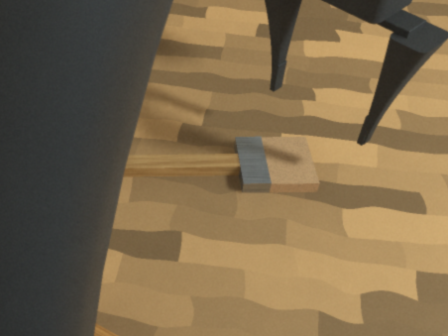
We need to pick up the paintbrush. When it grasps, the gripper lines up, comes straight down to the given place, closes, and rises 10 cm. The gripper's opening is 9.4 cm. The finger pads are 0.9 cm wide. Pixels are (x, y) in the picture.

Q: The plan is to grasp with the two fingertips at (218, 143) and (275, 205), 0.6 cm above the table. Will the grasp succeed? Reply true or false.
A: true
